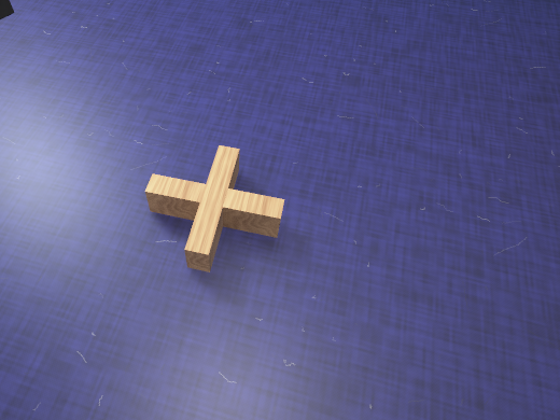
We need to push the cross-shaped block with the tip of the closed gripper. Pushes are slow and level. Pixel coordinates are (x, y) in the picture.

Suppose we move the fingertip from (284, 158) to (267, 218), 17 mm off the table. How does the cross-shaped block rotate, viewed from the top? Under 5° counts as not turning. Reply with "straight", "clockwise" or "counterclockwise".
clockwise
